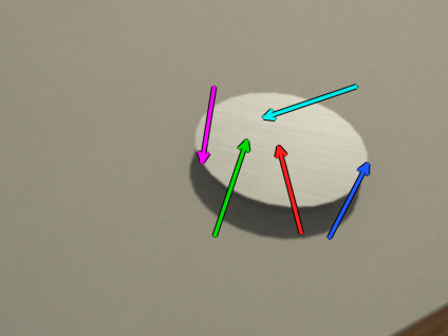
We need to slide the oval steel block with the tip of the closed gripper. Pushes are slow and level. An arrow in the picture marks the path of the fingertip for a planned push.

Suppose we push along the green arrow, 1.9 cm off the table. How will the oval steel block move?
It slides, and turns clockwise by about 30° (seen from above).

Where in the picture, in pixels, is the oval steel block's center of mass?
[280, 153]

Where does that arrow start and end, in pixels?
From [214, 235] to [246, 141]
